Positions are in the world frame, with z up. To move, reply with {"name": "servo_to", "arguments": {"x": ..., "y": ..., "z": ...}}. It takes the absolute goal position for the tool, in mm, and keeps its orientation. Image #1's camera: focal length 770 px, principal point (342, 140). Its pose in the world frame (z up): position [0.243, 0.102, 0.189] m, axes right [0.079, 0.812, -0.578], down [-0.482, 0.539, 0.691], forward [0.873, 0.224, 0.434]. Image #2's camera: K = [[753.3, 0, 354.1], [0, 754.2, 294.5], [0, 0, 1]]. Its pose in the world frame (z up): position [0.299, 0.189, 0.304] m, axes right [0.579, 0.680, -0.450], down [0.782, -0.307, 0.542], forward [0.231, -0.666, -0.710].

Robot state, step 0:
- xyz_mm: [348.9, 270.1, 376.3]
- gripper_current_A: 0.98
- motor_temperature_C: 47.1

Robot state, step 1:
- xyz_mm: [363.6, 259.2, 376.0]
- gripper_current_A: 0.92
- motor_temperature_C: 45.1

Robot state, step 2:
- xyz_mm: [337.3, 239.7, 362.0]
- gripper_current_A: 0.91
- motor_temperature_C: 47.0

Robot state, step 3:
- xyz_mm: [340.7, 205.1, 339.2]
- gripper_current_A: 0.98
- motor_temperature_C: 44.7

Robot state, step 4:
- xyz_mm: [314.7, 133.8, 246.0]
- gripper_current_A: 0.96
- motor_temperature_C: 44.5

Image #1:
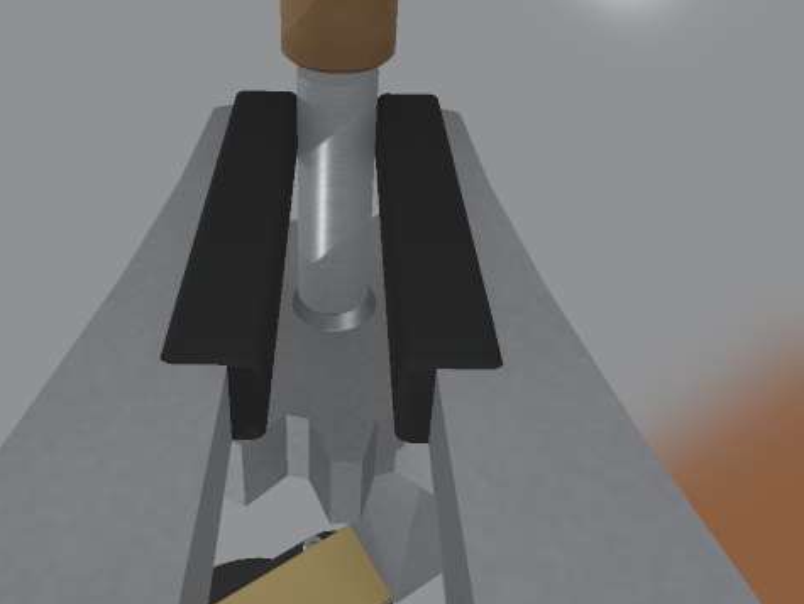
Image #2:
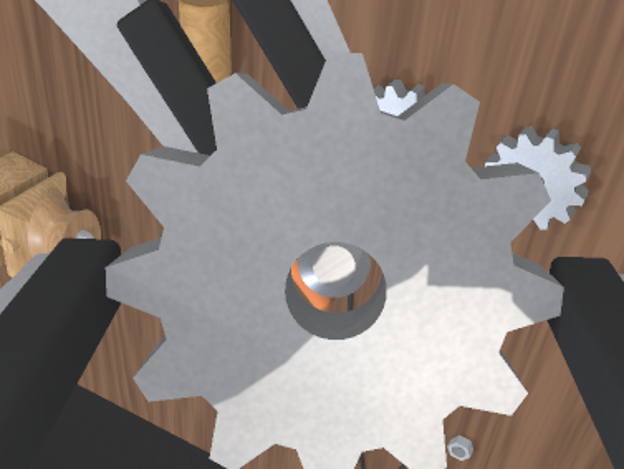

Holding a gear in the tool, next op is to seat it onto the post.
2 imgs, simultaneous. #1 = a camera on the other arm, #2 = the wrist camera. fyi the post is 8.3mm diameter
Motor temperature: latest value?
44.5 C
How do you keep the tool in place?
{"name": "servo_to", "arguments": {"x": 314.7, "y": 133.8, "z": 246.0}}
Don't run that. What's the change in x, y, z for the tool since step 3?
[-26.0, -71.3, -93.2]
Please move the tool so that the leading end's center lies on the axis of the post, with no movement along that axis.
{"name": "servo_to", "arguments": {"x": 314.3, "y": 133.7, "z": 246.1}}
